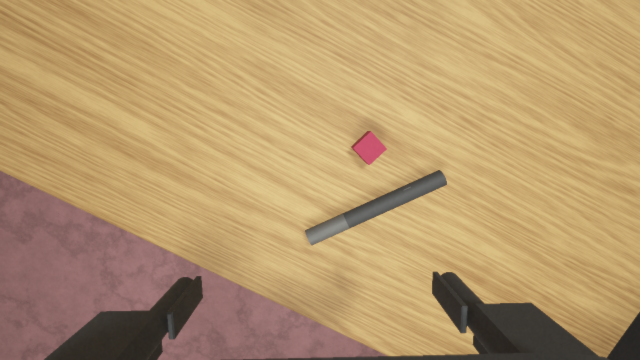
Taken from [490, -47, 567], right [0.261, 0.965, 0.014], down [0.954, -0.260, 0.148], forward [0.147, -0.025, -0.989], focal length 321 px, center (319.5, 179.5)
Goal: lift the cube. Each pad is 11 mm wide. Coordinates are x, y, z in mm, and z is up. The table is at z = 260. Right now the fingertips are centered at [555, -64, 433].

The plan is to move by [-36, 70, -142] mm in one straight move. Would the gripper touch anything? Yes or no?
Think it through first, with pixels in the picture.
Path of the gripper's tip: [317, 284] to [383, 148]
Height above the table: 173 mm to 31 mm
Nothing is in the way.
Answer: No

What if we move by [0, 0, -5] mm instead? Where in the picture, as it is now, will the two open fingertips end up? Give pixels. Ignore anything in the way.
[206, 281] and [427, 276]

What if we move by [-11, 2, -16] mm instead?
[211, 248] and [420, 244]

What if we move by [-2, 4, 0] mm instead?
[208, 280] and [438, 275]
